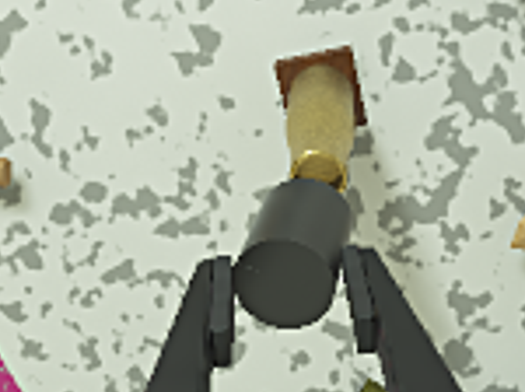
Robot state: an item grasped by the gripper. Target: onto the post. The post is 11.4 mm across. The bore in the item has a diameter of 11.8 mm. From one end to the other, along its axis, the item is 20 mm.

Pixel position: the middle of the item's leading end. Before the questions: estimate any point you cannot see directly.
(306, 219)
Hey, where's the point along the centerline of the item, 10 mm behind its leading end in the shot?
(295, 251)
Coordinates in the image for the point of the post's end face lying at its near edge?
(319, 151)
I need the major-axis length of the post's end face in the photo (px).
59
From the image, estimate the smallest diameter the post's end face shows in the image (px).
54
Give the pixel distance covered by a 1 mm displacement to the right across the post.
5.2
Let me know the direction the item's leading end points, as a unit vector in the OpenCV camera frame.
[0.09, -0.50, 0.86]
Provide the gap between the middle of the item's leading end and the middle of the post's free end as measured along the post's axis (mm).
43.6
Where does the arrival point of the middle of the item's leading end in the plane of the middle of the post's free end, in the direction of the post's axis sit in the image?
(312, 130)
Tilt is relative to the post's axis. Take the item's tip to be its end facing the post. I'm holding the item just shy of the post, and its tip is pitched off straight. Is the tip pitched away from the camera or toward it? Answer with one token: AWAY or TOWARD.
TOWARD
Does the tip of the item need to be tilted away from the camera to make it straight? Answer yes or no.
yes
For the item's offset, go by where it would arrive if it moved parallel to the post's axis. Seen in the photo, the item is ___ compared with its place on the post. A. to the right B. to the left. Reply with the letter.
B
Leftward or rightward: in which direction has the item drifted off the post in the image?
Leftward
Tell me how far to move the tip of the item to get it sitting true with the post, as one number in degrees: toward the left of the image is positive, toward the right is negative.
8.0°
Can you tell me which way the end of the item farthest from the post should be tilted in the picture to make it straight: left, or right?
Right
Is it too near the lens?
Yes
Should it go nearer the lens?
No
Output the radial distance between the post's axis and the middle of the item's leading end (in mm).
9.9
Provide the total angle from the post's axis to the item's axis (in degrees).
9.7
